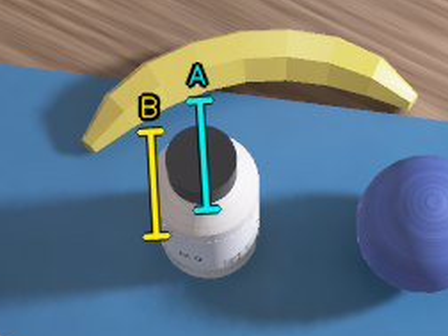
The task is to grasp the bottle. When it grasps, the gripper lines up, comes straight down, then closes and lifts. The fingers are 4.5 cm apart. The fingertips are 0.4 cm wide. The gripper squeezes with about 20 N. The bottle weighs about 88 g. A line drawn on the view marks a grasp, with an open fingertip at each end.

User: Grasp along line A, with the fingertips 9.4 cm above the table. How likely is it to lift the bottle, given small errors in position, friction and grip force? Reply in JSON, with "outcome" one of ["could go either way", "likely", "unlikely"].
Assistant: {"outcome": "unlikely"}
